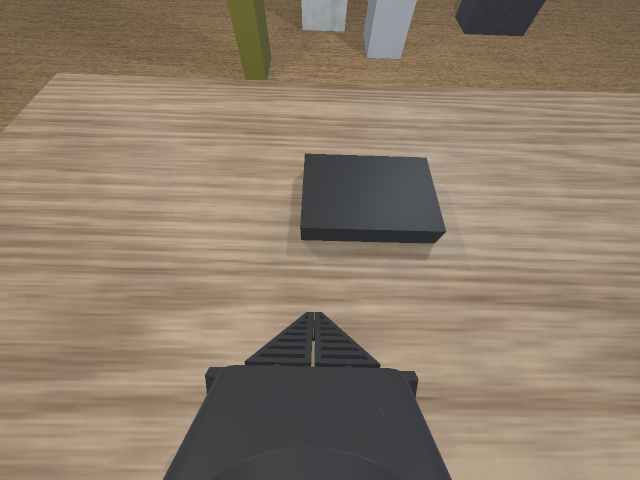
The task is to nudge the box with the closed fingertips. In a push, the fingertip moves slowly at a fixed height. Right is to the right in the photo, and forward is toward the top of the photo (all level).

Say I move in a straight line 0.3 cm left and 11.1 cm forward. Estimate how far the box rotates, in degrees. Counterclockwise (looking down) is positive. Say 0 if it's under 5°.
-27
